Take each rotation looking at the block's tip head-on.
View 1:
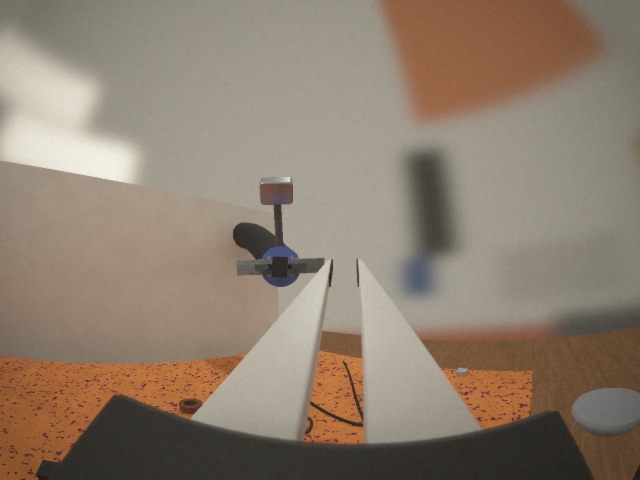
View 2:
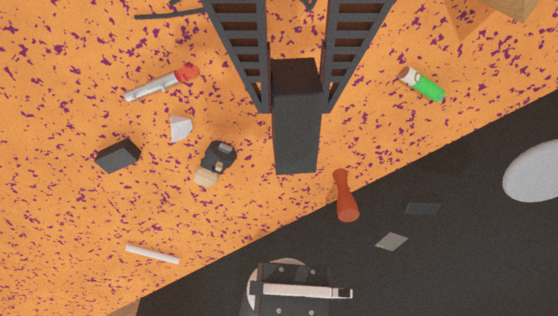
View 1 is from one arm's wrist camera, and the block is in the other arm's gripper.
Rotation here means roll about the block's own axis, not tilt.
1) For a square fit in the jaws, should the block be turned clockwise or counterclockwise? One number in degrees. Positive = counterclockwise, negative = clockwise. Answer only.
5
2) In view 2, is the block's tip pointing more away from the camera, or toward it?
Away
